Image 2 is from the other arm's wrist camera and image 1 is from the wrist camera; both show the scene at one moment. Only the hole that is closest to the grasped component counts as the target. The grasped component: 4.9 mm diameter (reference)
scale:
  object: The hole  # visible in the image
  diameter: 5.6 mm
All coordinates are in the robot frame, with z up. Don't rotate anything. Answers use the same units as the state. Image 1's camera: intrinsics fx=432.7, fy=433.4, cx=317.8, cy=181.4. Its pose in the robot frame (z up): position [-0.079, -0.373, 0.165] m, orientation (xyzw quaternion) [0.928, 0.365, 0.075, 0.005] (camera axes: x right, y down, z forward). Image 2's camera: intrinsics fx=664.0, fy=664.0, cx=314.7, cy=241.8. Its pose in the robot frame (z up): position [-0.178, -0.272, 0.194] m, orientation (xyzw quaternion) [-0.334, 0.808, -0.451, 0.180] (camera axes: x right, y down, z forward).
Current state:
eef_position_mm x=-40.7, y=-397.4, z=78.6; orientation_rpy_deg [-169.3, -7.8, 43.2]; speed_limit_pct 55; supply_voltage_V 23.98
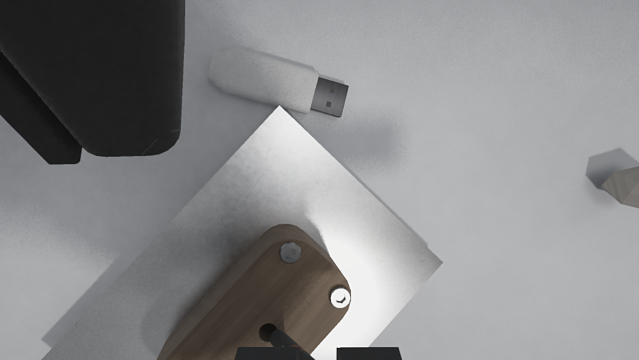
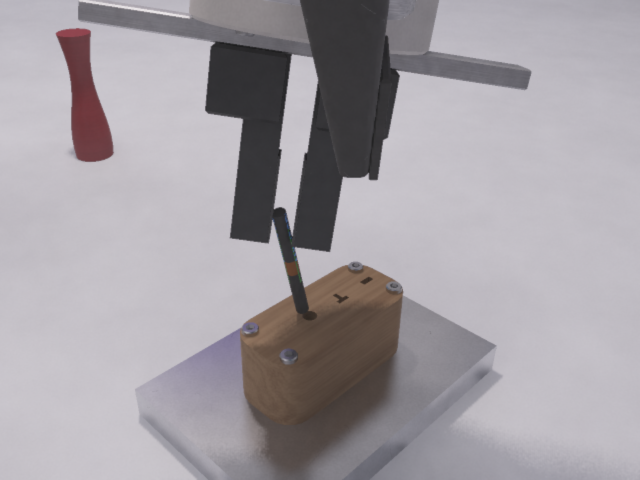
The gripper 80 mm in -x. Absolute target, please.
x=-120.7, y=-397.4, z=78.6

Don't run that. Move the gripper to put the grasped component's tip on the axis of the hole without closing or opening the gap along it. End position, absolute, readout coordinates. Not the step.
x=-43.3, y=-398.6, z=78.6
